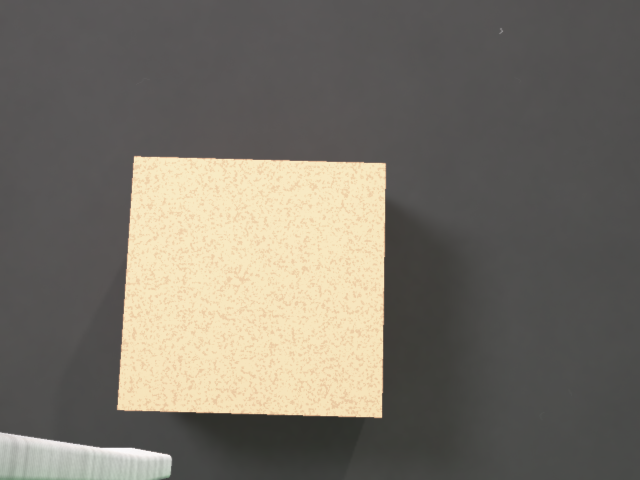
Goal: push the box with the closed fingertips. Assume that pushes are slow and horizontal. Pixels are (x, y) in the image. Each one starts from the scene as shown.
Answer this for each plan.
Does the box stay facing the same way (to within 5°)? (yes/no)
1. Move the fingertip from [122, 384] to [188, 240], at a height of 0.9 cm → no
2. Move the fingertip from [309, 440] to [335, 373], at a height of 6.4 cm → no
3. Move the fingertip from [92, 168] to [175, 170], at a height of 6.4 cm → no
